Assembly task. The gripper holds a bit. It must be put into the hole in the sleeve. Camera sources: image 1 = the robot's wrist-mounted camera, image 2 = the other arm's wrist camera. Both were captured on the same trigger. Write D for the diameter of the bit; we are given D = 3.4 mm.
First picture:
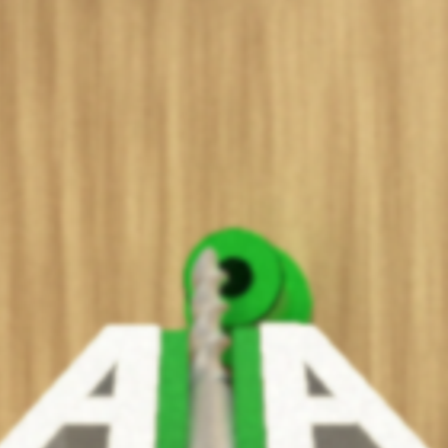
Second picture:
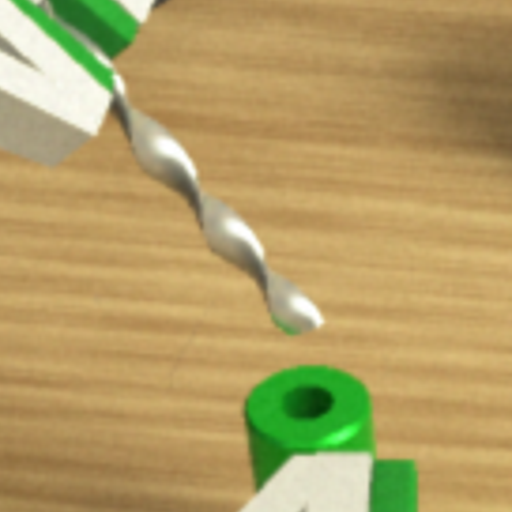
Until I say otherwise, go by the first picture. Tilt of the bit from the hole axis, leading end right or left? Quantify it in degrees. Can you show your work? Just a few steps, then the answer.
Leading end at (210, 264)
30 mm back along its center line: (210, 380)
If it were straight, that would be at (164, 191)
The difference has a component of 39.8 px right
At about 12.72 px/mm, that's 39.8 / 12.72 = 3.1 mm
Its top leans asin(3.1 / 30) = 6° that way, so its leading end points left
Answer: Left, 6 degrees
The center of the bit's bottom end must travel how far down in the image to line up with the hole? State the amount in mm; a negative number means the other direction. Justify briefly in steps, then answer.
Leading end at (210, 264), hole at (232, 277)
Gap along the axis ≈ 6.5 mm
Pushed straight in, it lands at (217, 276)
Its miss has a component of 0.9 px up in the image
Scale that way ≈ 9.72 px/mm
Offset = 0.9 / 9.72 = 0.1 mm
Answer: +0.1
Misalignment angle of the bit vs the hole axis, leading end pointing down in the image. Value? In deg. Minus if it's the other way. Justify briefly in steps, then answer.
Leading end at (210, 264)
30 mm back along its center line: (210, 380)
If it were straight, that would be at (164, 191)
The difference has a component of 182.0 px down in the image
At about 12.72 px/mm, that's 182.0 / 12.72 = 14.3 mm
Its top leans asin(14.3 / 30) = 28° that way, so its leading end points up in the image
Answer: -28
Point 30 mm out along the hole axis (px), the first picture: (195, 210)
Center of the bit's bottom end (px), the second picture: (305, 327)
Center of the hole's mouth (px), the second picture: (307, 402)
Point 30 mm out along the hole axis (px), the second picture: (266, 77)
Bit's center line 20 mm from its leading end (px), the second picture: (149, 144)
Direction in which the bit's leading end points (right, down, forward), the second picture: [0.51, 0.58, 0.64]
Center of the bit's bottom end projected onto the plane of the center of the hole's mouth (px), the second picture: (312, 390)
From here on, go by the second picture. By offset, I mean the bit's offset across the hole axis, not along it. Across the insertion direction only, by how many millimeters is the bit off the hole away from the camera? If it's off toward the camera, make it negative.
+1.5 mm
